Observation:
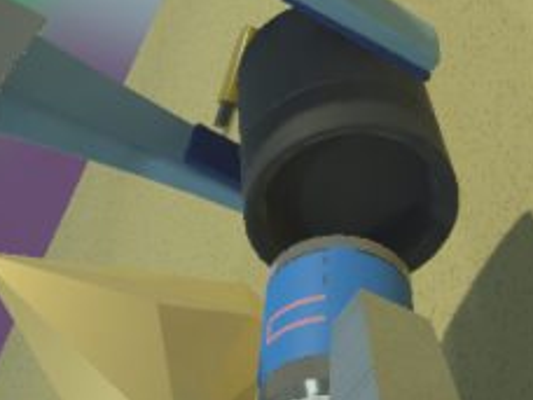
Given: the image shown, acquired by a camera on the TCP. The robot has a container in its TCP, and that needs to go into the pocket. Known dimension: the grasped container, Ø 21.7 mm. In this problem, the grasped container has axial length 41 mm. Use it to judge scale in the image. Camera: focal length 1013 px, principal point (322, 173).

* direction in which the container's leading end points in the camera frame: [0.03, -0.65, 0.76]
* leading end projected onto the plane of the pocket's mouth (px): (330, 223)
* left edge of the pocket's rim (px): (264, 229)

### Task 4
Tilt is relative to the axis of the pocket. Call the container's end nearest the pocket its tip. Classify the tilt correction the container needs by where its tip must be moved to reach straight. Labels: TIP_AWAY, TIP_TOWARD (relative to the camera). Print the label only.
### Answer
TIP_AWAY

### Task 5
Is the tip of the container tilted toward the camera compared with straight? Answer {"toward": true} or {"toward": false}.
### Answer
{"toward": true}
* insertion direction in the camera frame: [-0.09, -0.59, 0.80]
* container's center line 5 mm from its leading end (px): (338, 302)
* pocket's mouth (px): (352, 213)

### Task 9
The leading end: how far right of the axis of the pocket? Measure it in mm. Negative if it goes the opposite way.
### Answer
-3.8

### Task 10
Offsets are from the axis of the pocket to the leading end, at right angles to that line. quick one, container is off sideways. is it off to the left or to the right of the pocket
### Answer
to the left

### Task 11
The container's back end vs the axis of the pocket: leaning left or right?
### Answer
left

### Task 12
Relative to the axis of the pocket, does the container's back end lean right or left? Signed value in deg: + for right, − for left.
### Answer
-8
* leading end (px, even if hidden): (339, 278)
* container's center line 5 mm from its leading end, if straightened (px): (343, 301)

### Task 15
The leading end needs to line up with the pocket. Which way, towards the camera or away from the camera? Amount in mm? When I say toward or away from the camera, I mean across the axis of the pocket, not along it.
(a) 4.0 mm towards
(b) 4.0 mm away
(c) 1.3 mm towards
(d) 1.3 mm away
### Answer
c

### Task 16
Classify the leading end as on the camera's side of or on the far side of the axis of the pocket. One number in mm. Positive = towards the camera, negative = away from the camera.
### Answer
-1.3
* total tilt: 8°
